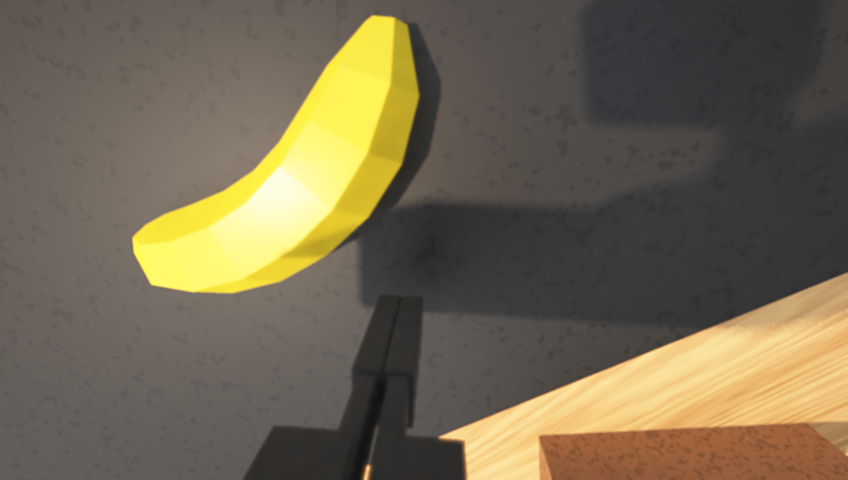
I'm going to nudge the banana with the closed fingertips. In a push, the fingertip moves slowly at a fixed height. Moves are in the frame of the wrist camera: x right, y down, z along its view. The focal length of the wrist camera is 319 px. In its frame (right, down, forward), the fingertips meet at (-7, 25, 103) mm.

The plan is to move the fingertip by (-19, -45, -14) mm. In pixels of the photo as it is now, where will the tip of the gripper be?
(329, 167)

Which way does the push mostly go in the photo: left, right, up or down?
up

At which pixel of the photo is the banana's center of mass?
(281, 199)

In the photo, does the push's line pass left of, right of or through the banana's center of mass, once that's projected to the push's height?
Right of it

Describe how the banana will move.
It slides, and turns counterclockwise by about 30° (seen from above).

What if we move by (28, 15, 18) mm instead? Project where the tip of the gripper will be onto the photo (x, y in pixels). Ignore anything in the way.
(478, 346)

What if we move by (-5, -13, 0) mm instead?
(384, 278)
